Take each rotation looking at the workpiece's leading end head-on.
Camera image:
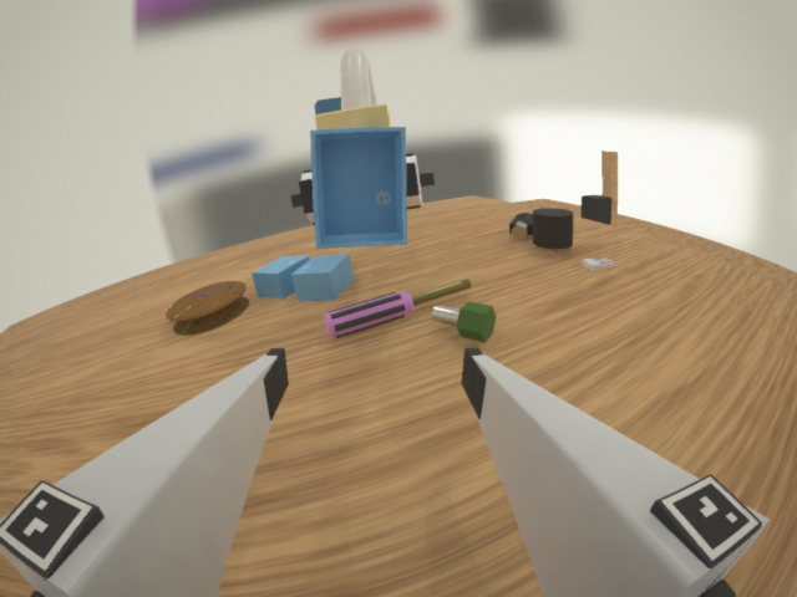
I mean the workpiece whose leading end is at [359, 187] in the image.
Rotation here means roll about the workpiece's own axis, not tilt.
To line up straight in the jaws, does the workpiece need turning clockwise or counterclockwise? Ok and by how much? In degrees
counterclockwise, 7°

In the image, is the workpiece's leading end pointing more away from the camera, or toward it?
toward
